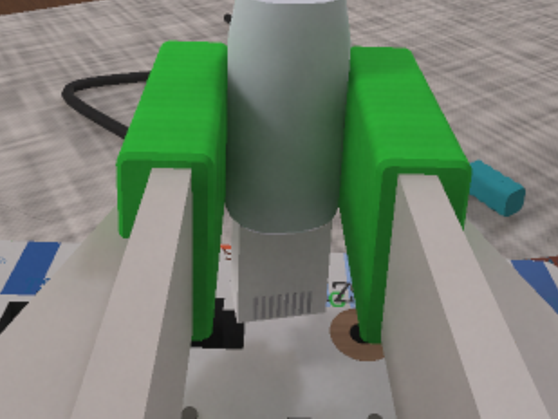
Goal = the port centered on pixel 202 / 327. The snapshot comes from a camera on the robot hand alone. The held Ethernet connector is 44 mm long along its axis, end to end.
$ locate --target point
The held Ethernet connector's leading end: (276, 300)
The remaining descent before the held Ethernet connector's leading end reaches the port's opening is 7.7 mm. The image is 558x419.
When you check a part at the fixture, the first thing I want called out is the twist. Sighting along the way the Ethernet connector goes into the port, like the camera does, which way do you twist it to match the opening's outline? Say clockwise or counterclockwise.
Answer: clockwise

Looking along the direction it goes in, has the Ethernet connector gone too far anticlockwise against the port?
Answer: Yes

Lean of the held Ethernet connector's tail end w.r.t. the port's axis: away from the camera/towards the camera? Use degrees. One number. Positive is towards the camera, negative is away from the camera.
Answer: 0

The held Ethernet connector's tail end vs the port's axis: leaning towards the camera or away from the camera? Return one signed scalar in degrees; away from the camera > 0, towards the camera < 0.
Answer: 0

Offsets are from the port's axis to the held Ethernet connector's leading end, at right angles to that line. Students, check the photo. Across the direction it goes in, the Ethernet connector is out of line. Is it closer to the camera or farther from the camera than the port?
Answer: Closer

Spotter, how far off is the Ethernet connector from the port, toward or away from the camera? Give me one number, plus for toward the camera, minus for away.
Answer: +3.1 mm
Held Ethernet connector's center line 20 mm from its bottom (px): (283, 170)
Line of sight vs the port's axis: 45 degrees
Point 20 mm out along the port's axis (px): (202, 206)
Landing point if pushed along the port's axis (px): (274, 345)
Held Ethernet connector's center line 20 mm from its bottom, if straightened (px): (282, 170)
